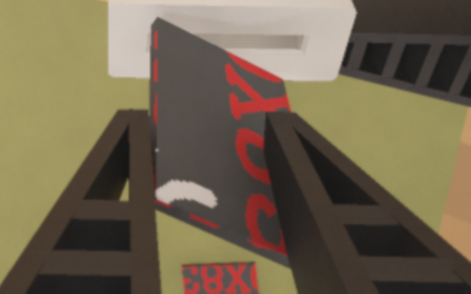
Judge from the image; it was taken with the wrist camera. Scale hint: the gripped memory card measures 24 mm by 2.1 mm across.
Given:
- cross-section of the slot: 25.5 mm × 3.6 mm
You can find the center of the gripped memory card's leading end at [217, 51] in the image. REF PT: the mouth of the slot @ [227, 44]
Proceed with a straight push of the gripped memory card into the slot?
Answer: Not yet. Swing the gripped memory card's rear end 9° away from the viewer, pivoting on its leading end. Roll it 28° anticlockwise, as seen from its rear end. Move the gripped memory card 0.0017 m to the right and 0.0017 m away from the viewer. Then push it straight in.
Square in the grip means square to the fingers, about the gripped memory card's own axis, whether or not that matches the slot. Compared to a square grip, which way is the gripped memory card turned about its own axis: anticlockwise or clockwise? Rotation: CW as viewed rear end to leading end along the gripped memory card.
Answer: clockwise
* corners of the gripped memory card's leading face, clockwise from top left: [157, 15], [282, 77], [275, 85], [150, 24]
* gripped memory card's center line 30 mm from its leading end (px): [239, 225]
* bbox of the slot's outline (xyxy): [150, 35, 305, 52]
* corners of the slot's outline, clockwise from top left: [151, 35], [305, 38], [301, 52], [150, 50]
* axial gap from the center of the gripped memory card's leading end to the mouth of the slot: 0.0027 m
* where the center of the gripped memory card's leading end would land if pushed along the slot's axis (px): [215, 38]
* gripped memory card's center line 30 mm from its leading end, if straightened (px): [247, 247]
